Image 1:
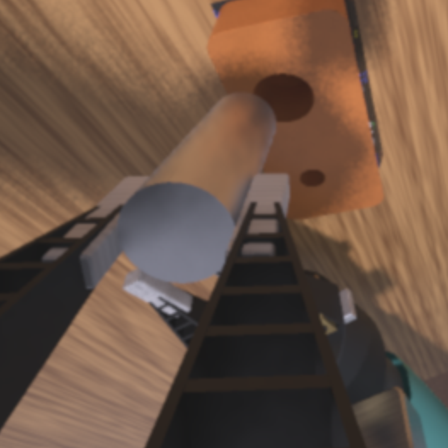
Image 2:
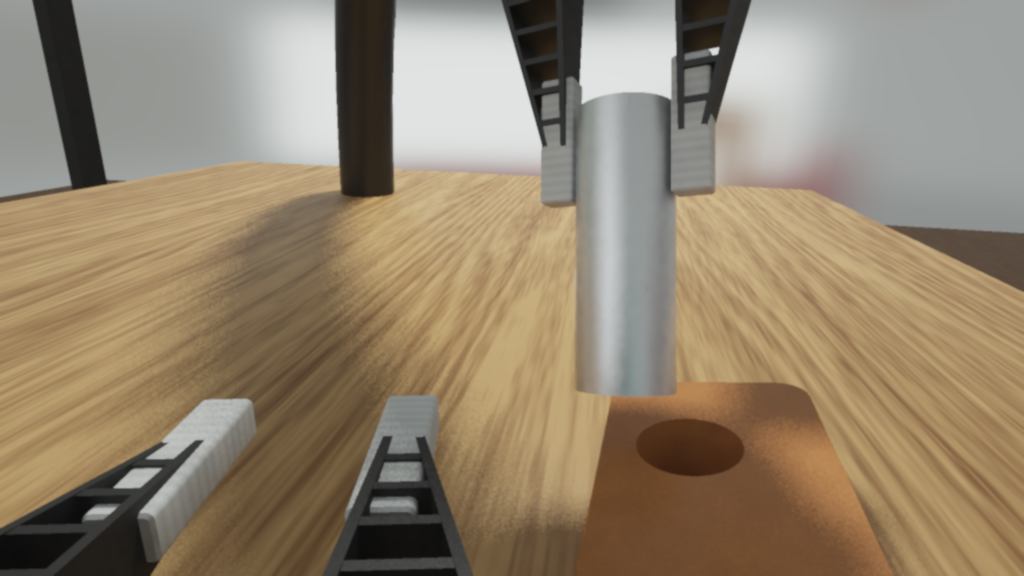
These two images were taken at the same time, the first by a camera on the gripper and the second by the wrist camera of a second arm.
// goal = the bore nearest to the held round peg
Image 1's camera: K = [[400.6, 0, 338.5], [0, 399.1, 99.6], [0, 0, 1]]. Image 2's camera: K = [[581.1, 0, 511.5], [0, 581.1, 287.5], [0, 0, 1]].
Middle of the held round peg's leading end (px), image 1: [243, 123]
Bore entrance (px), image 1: [283, 98]
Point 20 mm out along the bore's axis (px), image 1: [281, 130]
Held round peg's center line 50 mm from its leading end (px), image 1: [206, 184]
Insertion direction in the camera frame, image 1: [-0.07, -0.61, 0.79]
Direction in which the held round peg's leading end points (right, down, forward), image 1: [-0.03, -0.28, 0.96]
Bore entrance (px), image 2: [688, 445]
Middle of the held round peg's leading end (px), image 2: [624, 390]
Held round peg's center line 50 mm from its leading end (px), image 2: [625, 196]
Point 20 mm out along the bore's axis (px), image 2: [685, 372]
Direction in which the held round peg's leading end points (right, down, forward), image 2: [-0.02, 1.00, -0.06]
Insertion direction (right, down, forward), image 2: [0.12, 0.95, 0.28]
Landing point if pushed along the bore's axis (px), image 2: [628, 438]
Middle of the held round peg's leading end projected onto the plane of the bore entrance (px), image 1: [247, 102]
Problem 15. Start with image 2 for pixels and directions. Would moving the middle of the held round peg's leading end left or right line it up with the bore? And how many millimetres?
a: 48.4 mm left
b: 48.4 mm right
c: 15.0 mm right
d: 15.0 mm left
c
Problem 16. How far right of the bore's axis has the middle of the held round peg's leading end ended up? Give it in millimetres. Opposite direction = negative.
-15.0
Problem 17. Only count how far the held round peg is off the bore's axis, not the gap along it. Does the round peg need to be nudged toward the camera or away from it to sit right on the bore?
Toward it
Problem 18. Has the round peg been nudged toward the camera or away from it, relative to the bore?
Away from it
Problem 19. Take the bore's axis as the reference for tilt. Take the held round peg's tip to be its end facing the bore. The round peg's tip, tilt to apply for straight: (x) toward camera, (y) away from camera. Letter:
y
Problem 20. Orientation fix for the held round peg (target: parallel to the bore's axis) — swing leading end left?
No
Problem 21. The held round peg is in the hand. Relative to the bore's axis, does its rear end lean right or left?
Right
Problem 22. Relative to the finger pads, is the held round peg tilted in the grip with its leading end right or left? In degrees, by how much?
0°
